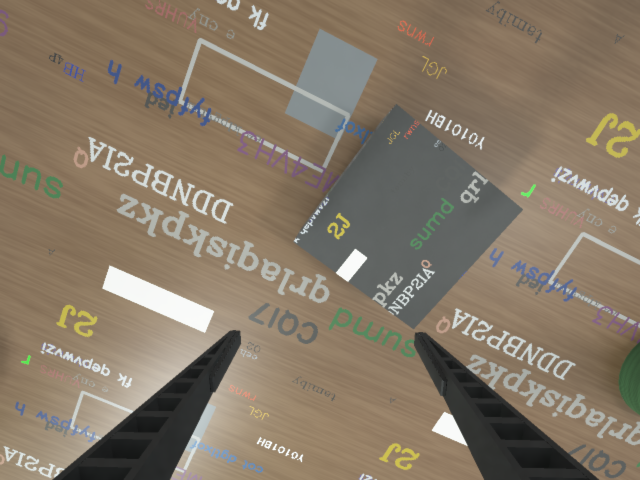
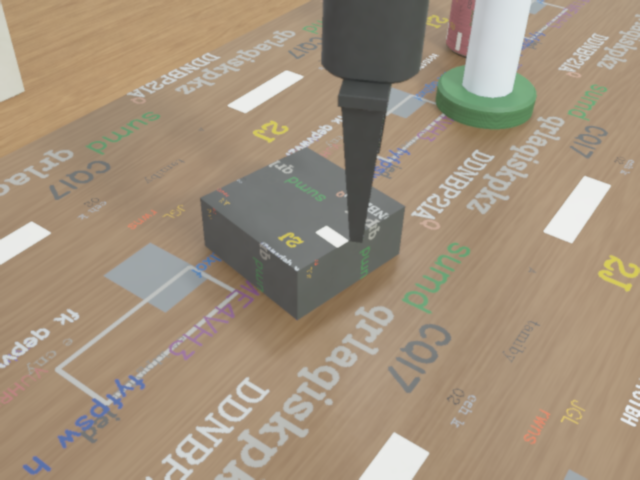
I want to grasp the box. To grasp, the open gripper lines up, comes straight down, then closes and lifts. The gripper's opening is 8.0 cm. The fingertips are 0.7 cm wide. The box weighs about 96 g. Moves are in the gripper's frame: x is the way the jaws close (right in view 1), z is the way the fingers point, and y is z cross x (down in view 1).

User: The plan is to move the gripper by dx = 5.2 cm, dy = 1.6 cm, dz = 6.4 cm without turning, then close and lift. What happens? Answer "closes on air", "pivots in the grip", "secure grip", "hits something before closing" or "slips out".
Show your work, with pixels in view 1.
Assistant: Open fingertips: [344, 308] and [460, 309]
Their height above the table: 2.6 cm
Way in: clear.
The fingers overlap it by 1.6 cm from their tips.
They meet a corner or a slope.
That's too steep for friction to hold.
Answer: slips out
